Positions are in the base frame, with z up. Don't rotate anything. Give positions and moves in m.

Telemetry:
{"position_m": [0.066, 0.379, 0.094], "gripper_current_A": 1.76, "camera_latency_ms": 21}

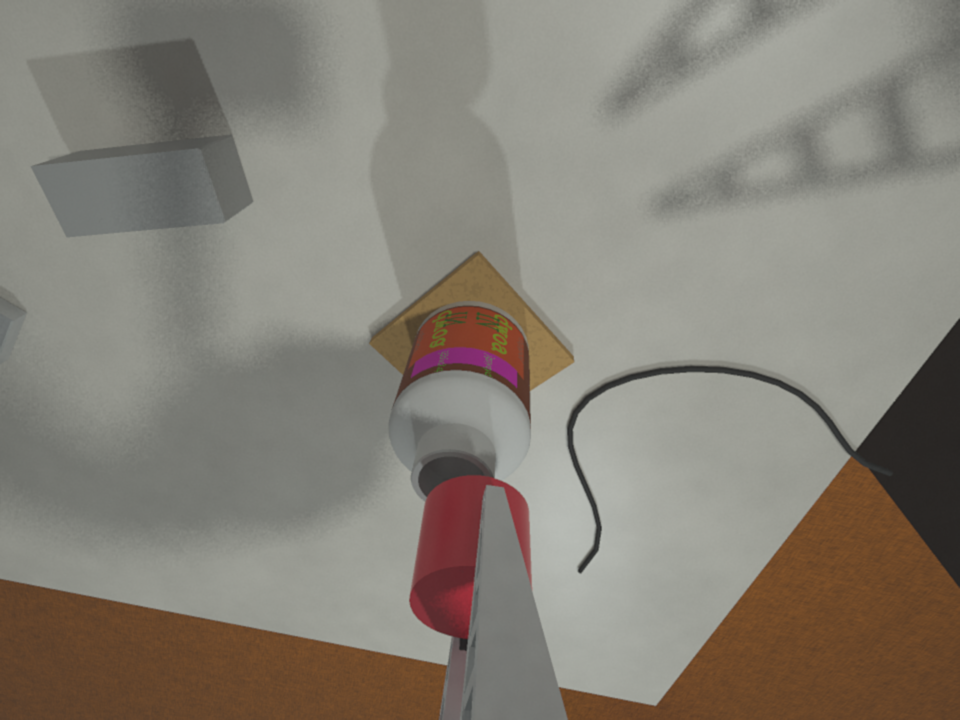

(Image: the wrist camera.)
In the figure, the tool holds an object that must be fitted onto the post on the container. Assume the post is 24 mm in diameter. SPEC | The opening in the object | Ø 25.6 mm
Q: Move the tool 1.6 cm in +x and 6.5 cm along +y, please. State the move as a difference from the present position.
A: [0.016, 0.065, 0.000]

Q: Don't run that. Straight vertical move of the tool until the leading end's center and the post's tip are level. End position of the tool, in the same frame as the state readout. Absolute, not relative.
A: [0.066, 0.379, 0.085]
